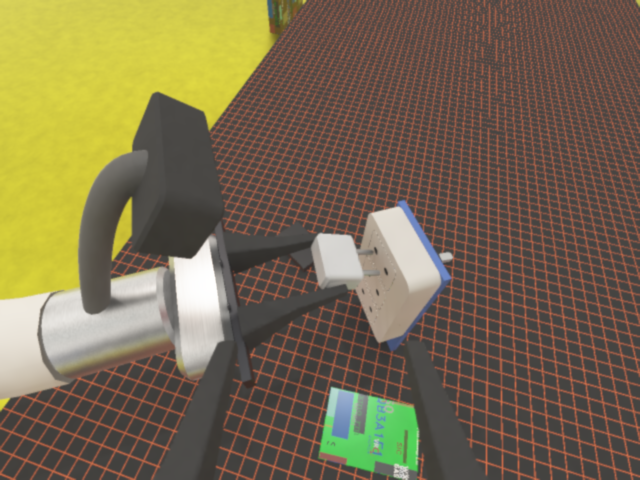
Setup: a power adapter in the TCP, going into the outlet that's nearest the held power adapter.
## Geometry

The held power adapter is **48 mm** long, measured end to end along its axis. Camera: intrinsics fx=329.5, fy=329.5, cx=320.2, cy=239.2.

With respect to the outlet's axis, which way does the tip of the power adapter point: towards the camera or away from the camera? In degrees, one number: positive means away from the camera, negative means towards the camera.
13

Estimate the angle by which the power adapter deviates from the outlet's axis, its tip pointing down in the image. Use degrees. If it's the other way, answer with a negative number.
15

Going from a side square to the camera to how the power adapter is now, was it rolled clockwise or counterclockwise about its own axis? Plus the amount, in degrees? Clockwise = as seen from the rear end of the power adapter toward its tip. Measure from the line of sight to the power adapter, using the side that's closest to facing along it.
counterclockwise, 35°

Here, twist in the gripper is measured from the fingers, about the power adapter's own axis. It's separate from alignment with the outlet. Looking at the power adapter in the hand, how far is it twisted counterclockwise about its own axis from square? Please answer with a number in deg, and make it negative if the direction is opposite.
-1

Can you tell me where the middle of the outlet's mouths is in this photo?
(380, 260)

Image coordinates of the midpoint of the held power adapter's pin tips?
(375, 262)

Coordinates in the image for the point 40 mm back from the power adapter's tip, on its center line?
(328, 261)

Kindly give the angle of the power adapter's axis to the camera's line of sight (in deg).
59°

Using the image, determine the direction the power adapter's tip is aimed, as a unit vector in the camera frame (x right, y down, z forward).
[0.93, 0.05, 0.36]

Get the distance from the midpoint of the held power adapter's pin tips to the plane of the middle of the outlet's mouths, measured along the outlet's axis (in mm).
2.5 mm

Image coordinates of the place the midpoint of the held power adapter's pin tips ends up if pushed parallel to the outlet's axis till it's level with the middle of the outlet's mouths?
(378, 261)

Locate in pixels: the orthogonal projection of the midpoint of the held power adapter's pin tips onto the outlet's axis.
(377, 261)

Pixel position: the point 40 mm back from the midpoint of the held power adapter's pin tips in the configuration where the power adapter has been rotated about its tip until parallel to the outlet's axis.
(326, 276)
